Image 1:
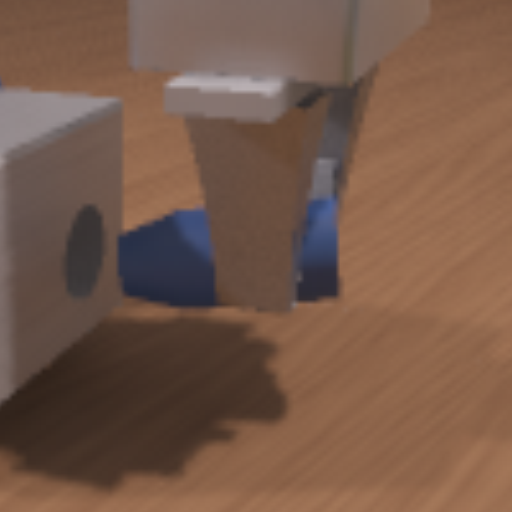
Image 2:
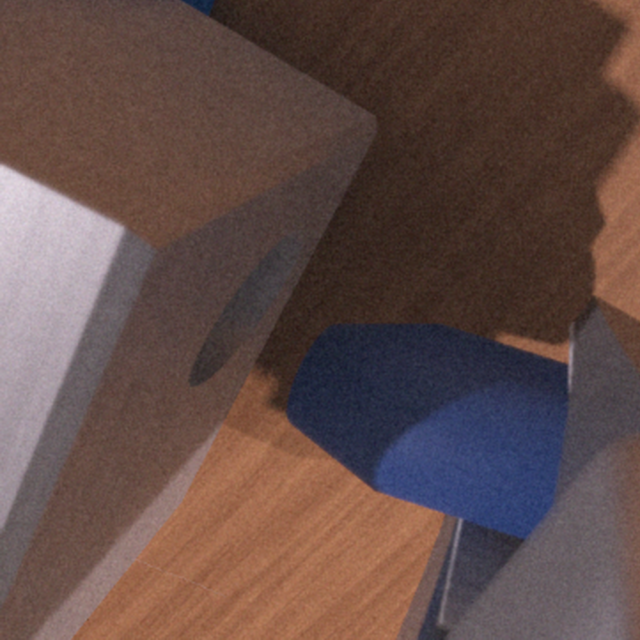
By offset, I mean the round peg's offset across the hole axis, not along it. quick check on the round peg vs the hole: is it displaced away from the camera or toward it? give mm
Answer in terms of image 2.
away from the camera, 2.9 mm

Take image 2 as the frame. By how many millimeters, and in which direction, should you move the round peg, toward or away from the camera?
2.9 mm toward the camera

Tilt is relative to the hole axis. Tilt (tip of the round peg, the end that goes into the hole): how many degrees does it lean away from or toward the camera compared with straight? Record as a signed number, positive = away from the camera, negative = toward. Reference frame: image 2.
15.6°

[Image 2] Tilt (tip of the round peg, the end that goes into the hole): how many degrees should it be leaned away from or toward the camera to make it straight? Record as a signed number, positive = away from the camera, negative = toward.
-15.6°

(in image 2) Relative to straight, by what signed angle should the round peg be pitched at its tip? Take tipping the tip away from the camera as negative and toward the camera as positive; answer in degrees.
+15.6°

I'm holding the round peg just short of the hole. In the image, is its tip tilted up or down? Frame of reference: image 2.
Down

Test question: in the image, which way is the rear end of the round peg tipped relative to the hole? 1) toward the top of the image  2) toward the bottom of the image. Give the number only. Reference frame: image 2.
1

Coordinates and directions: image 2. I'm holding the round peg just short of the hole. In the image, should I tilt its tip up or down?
Up

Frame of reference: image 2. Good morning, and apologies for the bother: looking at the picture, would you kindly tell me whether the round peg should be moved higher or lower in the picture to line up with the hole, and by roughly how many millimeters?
Higher, by 4.1 mm
